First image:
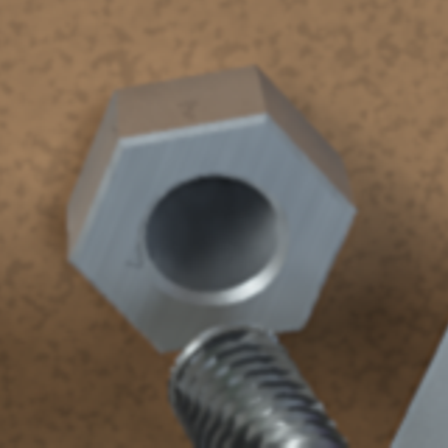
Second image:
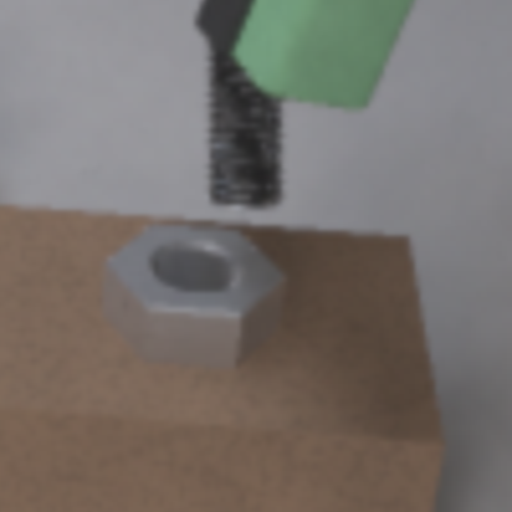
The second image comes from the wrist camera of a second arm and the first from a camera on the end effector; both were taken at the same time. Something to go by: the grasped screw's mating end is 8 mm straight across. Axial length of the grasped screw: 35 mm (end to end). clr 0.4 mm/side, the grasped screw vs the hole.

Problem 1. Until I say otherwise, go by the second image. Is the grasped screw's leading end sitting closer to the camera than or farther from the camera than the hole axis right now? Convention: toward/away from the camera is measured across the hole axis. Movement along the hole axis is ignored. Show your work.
The second image: tip at [245, 200], hole at [195, 266]
The first image: tip at [225, 374], hole at [213, 239]
Let g be the gap along the axis, d the offset away from the second image's camera, and s the offset to the right in the second image
s ≈ 4.5 mm
In the second image it looks 7.3 mm out along the axis: 0.84 g + 0.54 d - 0.01 s = 7.3
In the first image it looks -0.5 mm across the axis (right is positive): 0.85 d - 0.53 s = -0.5
Solving: g = 7.3 mm, d = 2.2 mm
=> Farther

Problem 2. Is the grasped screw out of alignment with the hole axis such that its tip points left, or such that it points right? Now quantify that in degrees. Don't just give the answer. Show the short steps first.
Tip at [245, 200]
10 mm back along its center line: [245, 108]
If it were straight, that would be at [255, 117]
The difference has a component of 11.0 px left
At about 9.86 px/mm, that's 11.0 / 9.86 = 1.1 mm
Its back end leans asin(1.1 / 10) = 6° that way, so its tip points right
=> 6° right

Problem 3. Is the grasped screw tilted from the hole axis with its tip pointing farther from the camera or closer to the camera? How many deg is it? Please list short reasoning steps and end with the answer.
If it were straight, the grasped screw would be seen about 59° from end-on
It's seen about 73° from end-on
Its back end leans 73 - 59 = 14° farther from the camera, so its tip points closer to the camera
=> 14° closer
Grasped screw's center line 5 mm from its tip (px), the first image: [255, 423]
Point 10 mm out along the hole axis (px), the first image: [227, 331]
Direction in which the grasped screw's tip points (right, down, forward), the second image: [0.04, 0.97, 0.26]
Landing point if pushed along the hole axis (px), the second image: [239, 259]
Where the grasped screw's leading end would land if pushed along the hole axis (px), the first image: [215, 305]
